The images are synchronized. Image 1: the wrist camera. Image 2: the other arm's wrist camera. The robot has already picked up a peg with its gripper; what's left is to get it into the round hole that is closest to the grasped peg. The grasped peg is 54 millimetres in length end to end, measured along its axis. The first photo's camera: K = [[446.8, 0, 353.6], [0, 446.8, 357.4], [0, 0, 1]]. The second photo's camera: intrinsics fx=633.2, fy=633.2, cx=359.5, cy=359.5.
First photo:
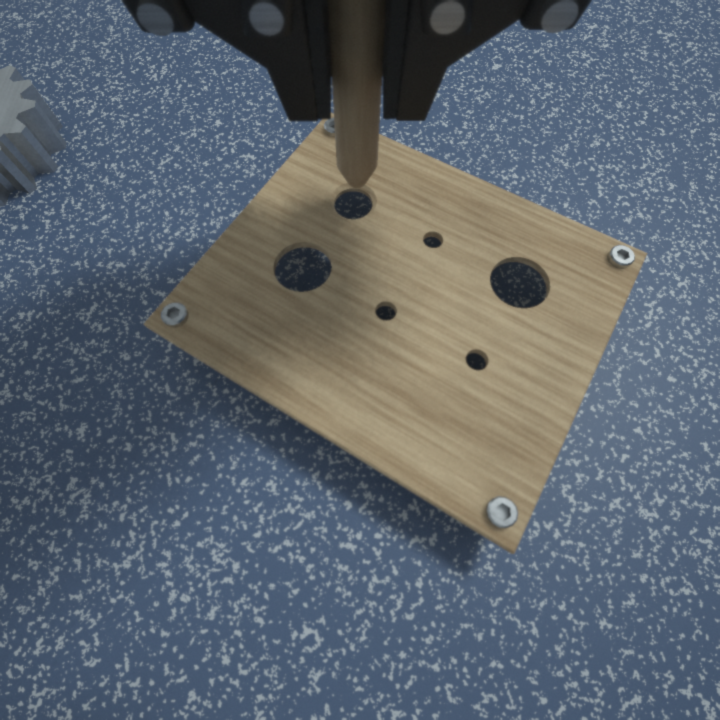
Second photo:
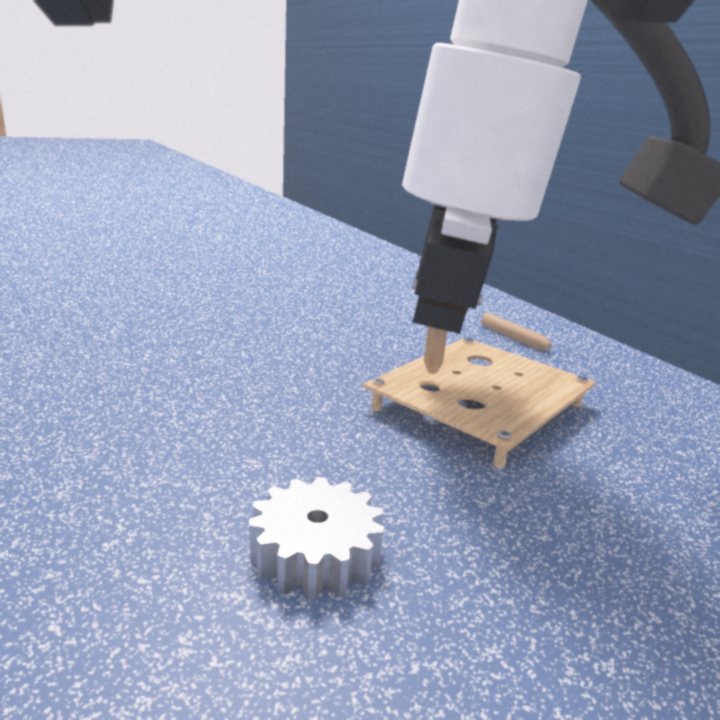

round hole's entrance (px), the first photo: [353, 200]
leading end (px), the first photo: [357, 180]
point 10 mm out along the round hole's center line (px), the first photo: [352, 171]
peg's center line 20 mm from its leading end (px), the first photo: [356, 108]
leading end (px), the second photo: [432, 372]
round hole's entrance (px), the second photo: [430, 385]
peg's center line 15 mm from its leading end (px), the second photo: [435, 343]
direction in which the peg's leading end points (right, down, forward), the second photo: [-0.07, 0.91, 0.40]
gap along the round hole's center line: 7 mm
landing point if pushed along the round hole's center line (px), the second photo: [430, 384]
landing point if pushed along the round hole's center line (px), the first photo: [357, 200]
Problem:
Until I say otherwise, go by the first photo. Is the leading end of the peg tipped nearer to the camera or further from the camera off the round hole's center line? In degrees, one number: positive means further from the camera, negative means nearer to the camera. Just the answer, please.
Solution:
0
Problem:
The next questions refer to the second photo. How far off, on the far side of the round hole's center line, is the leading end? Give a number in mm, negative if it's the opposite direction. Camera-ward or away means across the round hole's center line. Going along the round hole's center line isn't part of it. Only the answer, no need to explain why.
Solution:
1
